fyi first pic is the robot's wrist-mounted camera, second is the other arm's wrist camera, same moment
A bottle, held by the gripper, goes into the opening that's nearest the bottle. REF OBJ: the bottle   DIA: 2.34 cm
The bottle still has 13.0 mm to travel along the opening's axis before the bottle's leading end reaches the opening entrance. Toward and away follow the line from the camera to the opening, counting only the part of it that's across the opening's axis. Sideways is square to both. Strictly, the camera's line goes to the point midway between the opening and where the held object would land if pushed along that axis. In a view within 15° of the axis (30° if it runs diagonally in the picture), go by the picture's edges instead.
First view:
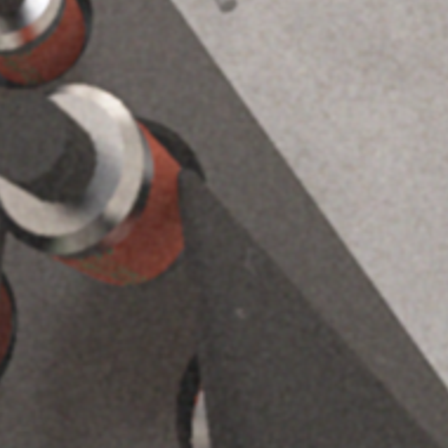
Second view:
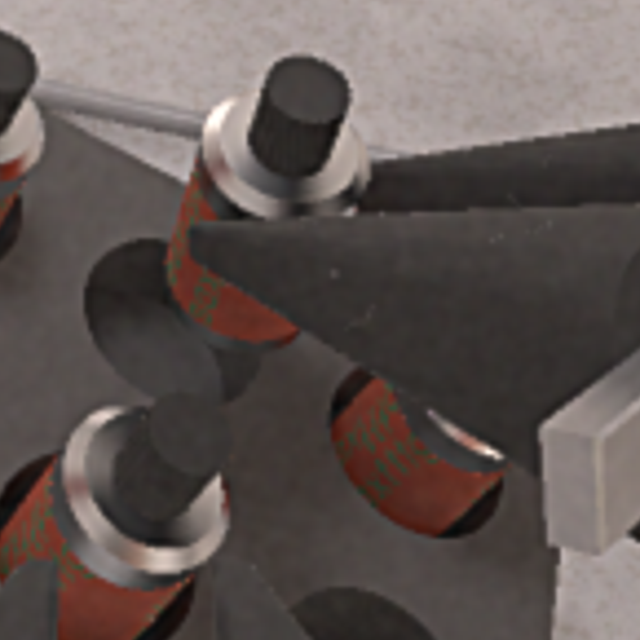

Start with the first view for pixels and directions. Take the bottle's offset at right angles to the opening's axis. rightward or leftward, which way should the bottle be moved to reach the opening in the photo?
leftward

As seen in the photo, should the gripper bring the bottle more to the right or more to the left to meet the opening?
It should bring it more to the left.

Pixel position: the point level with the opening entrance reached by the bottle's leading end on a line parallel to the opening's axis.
(141, 221)

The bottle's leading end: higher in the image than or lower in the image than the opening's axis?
lower

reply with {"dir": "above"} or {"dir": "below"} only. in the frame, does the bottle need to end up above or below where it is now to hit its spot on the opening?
{"dir": "above"}

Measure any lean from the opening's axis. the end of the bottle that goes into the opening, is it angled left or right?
right

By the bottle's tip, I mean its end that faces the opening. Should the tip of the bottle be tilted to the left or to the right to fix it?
The tip should be tilted to the left.

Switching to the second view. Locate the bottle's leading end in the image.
(237, 292)

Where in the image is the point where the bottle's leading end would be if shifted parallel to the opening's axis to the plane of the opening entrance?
(202, 338)

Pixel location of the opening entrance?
(174, 320)

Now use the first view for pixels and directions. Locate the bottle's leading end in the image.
(134, 216)

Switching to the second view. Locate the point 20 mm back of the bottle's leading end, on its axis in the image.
(264, 215)

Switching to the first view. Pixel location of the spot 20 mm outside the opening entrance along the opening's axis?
(118, 184)

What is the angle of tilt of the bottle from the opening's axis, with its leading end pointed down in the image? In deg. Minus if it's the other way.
7

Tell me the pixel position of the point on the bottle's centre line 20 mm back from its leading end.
(97, 189)

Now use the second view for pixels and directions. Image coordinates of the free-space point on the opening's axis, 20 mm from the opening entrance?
(228, 248)

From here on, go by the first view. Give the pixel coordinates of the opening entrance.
(129, 196)
